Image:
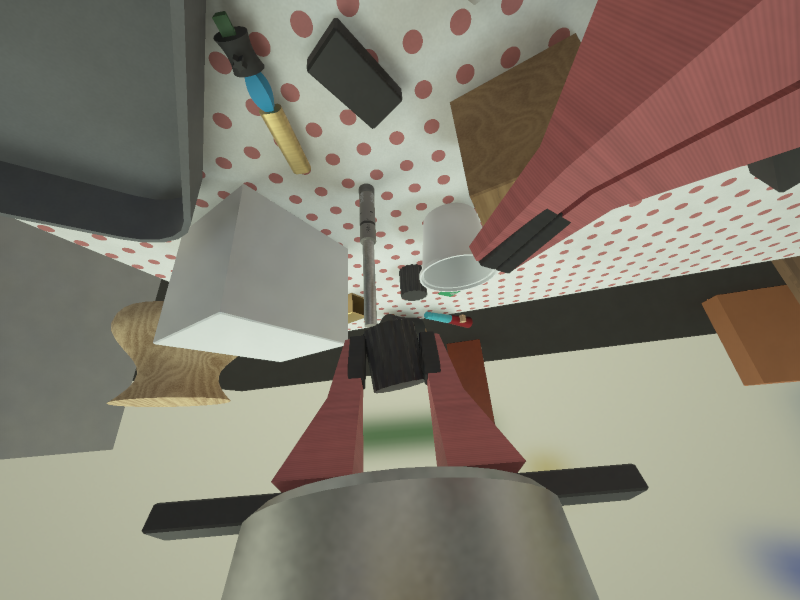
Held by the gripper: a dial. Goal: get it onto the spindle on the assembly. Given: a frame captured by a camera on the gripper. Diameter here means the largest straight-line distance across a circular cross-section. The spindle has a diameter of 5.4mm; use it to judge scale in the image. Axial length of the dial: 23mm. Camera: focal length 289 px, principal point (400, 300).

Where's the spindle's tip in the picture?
(370, 326)
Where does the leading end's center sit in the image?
(388, 329)
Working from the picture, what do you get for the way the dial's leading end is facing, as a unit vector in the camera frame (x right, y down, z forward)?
[-0.22, -0.90, 0.38]
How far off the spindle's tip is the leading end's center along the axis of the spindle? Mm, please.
3.1 mm
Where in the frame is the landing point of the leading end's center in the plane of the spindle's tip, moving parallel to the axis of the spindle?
(388, 321)
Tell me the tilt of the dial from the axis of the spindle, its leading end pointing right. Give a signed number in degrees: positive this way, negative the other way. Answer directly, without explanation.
-9
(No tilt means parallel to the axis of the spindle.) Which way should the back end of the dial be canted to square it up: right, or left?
It should be canted left.
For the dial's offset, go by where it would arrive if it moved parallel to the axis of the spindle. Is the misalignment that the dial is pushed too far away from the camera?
No
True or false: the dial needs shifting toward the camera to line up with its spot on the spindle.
False
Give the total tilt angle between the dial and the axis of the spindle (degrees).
9°
